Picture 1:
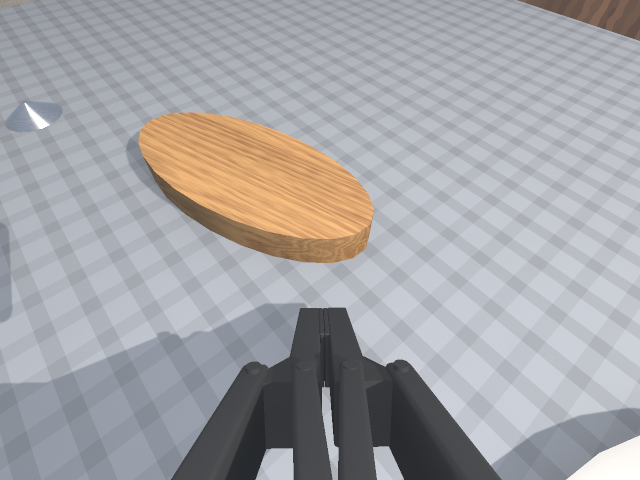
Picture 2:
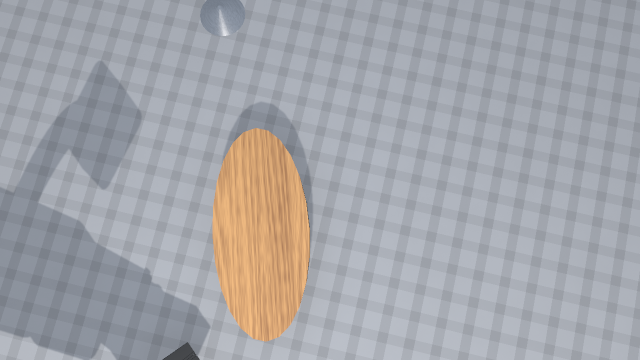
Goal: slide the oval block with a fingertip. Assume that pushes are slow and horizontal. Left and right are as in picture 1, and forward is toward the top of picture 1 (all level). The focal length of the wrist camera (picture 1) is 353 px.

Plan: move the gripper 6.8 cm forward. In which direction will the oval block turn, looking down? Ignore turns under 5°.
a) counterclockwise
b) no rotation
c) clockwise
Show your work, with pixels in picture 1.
The push goes from (323, 331) to (322, 215).
In picture 1, it goes mostly up.
The center of mass is at (248, 179).
The push's line passes right of the center of mass.
Pushing up, right of the center of mass, turns it counterclockwise.
Answer: a

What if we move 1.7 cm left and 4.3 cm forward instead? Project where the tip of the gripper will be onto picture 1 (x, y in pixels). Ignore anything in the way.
(289, 251)

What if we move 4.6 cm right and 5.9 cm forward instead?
(407, 228)
